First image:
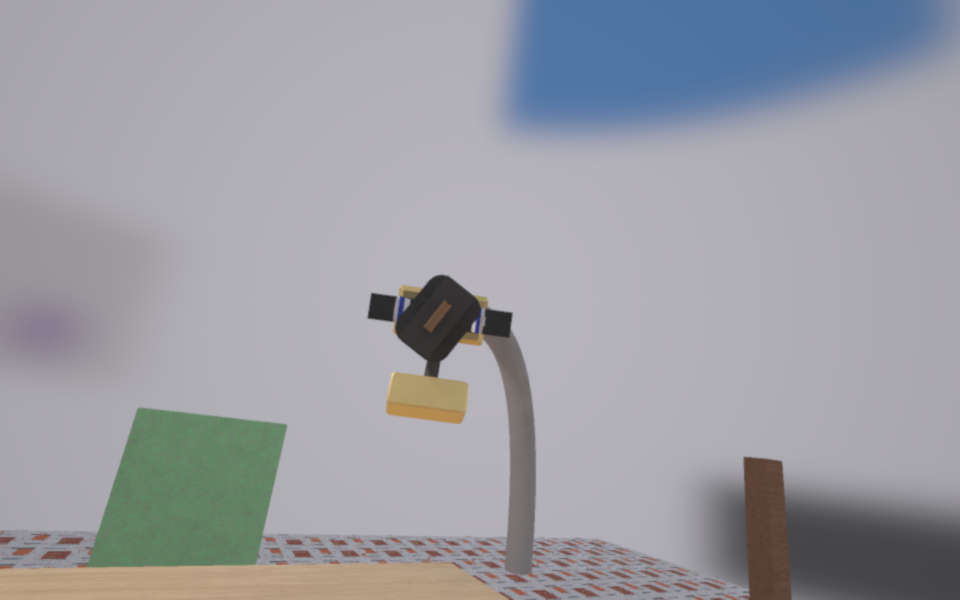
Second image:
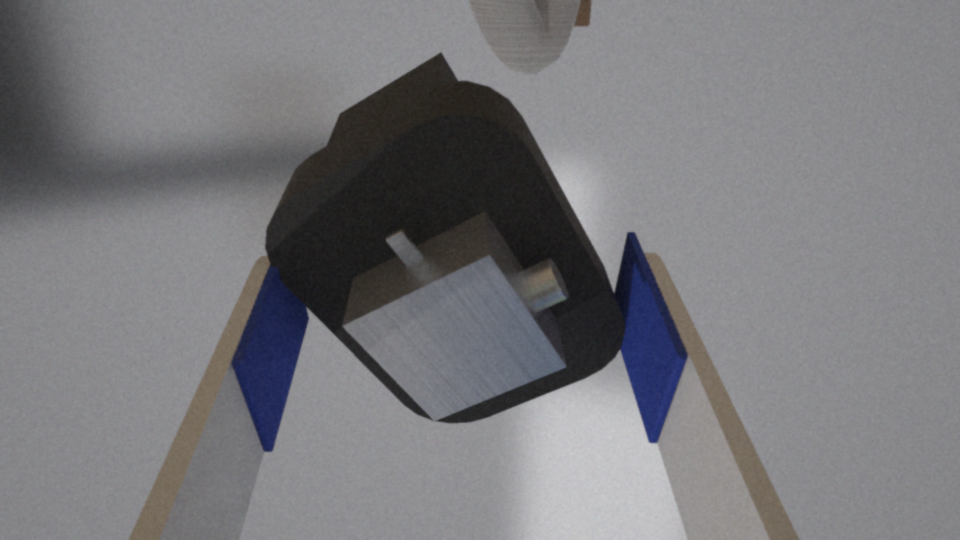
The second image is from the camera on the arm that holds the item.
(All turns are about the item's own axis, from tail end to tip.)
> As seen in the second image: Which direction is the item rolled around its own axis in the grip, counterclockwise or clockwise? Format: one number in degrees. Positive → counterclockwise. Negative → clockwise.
30.5
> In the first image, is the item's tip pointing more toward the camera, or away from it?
Toward
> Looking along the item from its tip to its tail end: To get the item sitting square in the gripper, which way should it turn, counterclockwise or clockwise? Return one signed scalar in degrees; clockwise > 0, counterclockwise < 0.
-30.5
